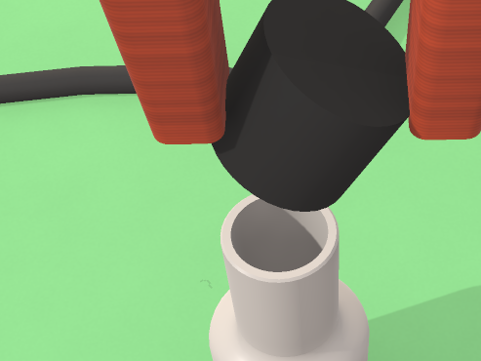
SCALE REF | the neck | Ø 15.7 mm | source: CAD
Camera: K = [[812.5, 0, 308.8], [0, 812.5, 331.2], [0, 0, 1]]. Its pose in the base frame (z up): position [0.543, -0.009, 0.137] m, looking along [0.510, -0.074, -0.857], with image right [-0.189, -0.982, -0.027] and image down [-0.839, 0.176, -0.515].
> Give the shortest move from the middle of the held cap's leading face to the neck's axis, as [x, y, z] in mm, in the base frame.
[-4.6, 1.5, 0.0]
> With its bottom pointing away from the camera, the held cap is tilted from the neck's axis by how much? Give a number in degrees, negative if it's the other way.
+3
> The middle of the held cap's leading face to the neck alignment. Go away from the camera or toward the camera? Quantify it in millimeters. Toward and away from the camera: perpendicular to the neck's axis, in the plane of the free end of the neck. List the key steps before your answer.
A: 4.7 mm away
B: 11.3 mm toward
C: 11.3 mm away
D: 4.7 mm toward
Bottom at (280, 148), neck at (279, 232)
Gap along the axis ≈ 10.6 mm
Pushed straight on, it lands at (284, 203)
Its miss has a component of 27.9 px away from the camera
Scale that way ≈ 5.89 px/mm
Offset = 27.9 / 5.89 = 4.7 mm
Answer: D
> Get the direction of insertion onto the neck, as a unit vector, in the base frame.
[0.00, 0.00, -1.00]
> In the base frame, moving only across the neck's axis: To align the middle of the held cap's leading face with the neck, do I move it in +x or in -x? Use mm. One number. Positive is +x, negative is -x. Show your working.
Move right ≈ -1.0 mm, along [-0.10, -0.99, 0.00]
Move away from the camera ≈ -4.7 mm, along [0.99, -0.10, 0.00]
x: -1.0 × -0.1 + -4.7 × 0.99 = -4.6 mm
Answer: -4.6
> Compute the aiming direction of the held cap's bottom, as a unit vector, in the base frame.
[0.10, 0.47, -0.87]
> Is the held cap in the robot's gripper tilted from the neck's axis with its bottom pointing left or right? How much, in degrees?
Left, 29 degrees
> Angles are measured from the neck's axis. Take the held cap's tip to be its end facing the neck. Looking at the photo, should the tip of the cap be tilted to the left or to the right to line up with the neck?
To the right.
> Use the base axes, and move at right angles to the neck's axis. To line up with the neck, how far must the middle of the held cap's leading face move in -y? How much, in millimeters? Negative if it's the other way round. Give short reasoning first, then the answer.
Move right ≈ -1.0 mm, along [-0.10, -0.99, 0.00]
Move away from the camera ≈ -4.7 mm, along [0.99, -0.10, 0.00]
y: -1.0 × -0.99 + -4.7 × -0.1 = 1.5 mm
Answer: -1.5
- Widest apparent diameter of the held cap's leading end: 157 px
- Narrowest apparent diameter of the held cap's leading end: 104 px
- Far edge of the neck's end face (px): (275, 186)
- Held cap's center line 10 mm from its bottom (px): (317, 93)
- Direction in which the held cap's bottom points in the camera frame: [-0.46, 0.45, 0.76]
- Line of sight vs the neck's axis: 38 degrees
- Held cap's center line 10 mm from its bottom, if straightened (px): (274, 85)
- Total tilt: 29 degrees
